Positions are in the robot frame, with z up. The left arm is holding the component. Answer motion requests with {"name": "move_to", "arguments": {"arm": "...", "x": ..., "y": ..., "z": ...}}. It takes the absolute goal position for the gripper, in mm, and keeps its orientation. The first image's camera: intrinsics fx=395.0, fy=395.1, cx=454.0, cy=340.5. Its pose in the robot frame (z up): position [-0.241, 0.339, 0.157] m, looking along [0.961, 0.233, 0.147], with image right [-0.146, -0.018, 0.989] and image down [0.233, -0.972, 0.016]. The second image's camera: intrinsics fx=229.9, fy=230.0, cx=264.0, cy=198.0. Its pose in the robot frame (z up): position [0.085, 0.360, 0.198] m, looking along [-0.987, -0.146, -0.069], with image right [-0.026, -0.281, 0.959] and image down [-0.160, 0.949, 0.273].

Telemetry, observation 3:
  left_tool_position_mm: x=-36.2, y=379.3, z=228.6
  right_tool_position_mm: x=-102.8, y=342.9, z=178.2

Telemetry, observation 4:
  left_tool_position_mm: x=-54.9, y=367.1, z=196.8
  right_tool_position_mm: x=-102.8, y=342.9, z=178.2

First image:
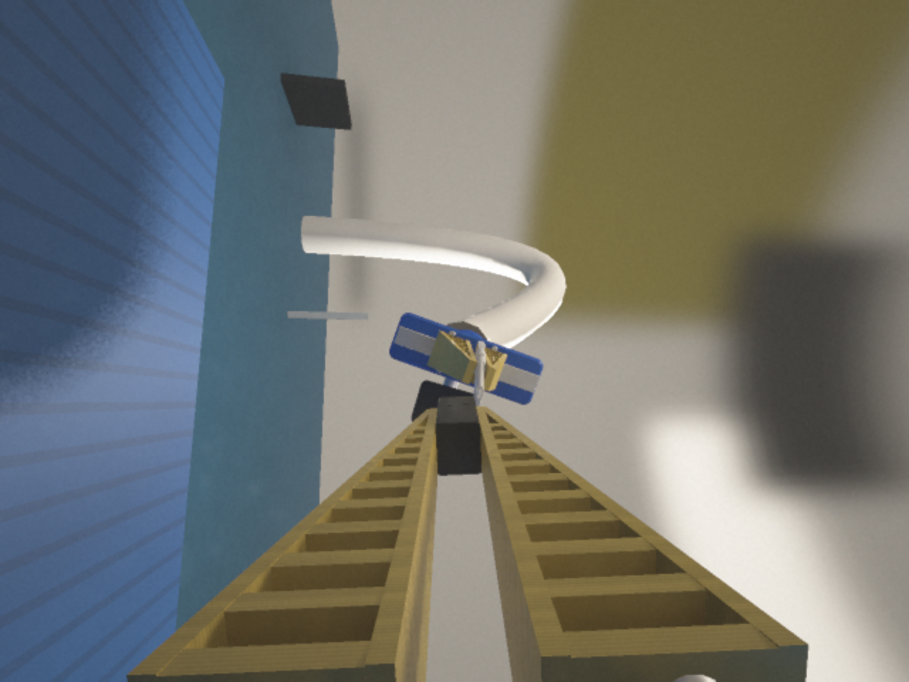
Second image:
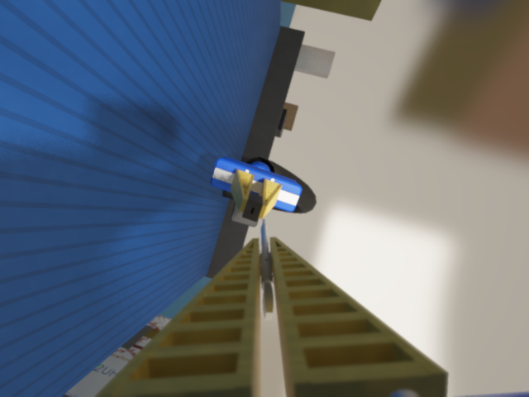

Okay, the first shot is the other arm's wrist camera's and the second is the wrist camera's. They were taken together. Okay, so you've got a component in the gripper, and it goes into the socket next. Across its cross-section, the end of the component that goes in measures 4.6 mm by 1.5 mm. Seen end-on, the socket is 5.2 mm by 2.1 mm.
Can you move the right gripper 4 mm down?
{"name": "move_to", "arguments": {"arm": "right", "x": -102.8, "y": 342.9, "z": 174.2}}
